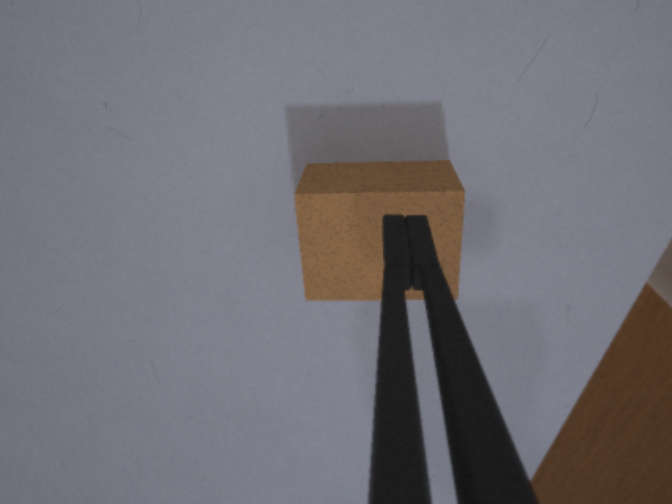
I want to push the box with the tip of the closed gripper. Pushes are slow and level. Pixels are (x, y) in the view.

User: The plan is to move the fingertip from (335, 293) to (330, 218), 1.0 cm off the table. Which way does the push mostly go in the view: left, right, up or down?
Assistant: up

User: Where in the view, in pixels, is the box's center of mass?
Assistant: (379, 228)

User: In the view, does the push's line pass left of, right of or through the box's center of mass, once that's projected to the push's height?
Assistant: Left of it

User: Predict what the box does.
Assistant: It slides, and turns clockwise by about 30° (seen from above).
